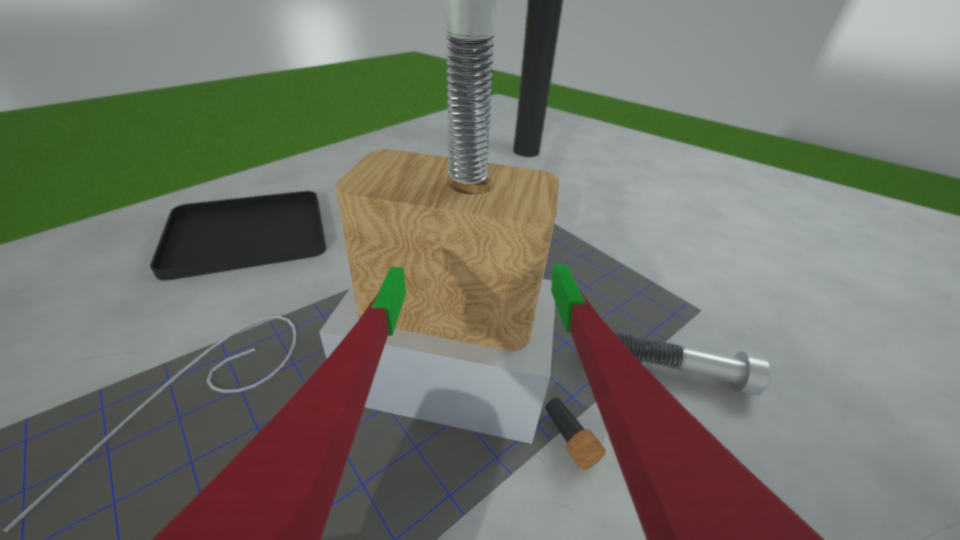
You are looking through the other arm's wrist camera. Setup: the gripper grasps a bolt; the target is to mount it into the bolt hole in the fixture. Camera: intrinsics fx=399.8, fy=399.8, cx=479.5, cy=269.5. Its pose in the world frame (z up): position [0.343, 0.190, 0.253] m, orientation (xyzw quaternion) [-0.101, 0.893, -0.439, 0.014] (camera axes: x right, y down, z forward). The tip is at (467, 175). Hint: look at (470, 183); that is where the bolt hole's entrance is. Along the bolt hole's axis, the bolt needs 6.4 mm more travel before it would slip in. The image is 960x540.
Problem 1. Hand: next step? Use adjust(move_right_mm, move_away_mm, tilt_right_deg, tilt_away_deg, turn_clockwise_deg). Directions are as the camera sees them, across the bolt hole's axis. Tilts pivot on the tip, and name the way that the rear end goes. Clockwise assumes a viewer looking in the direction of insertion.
adjust(1.7, 3.6, 2, 5, 0)
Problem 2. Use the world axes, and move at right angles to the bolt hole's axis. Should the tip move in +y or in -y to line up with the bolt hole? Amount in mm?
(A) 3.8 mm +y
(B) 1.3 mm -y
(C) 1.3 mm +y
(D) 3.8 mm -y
D
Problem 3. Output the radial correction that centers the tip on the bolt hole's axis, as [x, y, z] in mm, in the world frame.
[-1.0, -3.8, 0.0]
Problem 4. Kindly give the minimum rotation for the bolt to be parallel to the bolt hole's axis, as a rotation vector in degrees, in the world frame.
[5, -1, 0]
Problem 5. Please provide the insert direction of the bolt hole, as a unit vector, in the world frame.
[0.00, 0.00, -1.00]
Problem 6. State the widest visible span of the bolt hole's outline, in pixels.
40
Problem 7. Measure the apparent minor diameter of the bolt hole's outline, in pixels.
18
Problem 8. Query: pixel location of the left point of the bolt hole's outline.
(450, 182)
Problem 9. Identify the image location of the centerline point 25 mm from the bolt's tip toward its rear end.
(468, 126)
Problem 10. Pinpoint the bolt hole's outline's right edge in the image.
(490, 184)
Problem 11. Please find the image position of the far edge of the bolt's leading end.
(468, 166)
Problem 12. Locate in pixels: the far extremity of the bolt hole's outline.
(471, 175)
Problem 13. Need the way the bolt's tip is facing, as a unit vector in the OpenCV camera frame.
[-0.04, 0.73, 0.68]
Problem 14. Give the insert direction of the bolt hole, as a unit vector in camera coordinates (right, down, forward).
[-0.06, 0.79, 0.61]
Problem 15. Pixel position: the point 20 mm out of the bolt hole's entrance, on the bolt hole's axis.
(472, 146)
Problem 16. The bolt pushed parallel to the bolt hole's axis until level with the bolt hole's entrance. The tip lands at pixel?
(467, 186)
